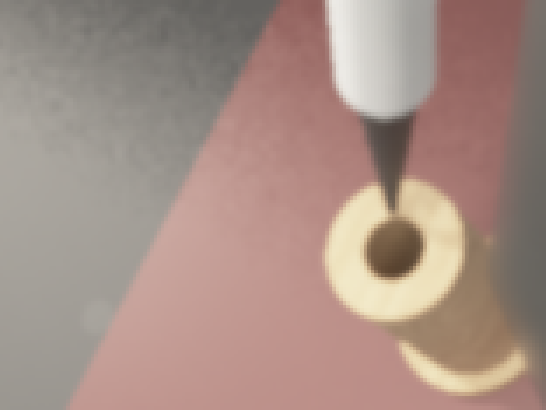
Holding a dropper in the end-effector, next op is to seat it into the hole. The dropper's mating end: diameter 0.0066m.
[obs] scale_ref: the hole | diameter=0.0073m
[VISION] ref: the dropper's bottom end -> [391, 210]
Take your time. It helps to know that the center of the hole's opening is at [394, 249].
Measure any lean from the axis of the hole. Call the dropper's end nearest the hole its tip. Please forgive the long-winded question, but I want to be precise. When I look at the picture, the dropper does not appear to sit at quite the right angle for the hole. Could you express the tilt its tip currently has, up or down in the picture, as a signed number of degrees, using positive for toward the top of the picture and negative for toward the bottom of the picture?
-7°
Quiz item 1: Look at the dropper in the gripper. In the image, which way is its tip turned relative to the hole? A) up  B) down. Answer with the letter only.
B
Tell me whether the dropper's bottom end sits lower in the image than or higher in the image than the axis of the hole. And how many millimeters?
higher, 3 mm
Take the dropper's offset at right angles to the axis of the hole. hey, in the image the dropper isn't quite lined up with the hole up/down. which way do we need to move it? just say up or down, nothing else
down
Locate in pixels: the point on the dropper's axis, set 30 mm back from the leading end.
[385, 57]
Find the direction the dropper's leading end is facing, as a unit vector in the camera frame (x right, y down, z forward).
[0.00, 0.30, 0.95]
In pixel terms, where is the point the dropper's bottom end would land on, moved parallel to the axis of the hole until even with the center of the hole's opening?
[401, 218]
